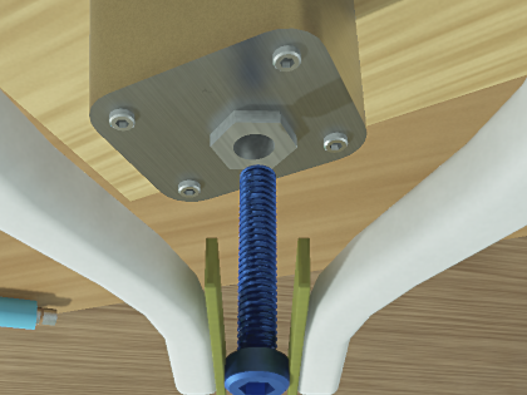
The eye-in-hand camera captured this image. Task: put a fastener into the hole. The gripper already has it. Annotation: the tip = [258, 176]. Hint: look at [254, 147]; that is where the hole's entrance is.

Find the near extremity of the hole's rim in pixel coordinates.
[253, 134]

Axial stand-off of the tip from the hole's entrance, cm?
0.6 cm

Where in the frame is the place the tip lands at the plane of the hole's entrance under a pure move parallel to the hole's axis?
[256, 141]

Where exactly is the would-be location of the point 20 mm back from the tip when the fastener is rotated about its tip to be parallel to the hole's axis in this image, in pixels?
[264, 290]

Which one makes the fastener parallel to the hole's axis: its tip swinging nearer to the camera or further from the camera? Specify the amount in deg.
6 deg nearer

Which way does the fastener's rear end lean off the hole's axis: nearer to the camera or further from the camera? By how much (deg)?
6 deg nearer

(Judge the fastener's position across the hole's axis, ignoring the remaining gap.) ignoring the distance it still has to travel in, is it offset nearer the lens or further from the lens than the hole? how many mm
nearer the lens, 2 mm

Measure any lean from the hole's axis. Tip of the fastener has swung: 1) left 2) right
2

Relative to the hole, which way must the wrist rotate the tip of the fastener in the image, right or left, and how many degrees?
Left, 3 degrees
